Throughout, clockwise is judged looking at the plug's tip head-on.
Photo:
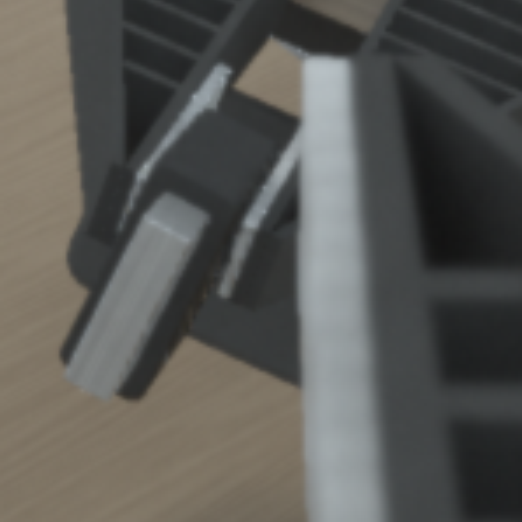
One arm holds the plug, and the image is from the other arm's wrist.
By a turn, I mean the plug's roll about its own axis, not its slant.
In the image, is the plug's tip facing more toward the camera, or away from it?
Toward
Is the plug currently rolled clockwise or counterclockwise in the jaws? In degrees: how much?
Clockwise, 4 degrees
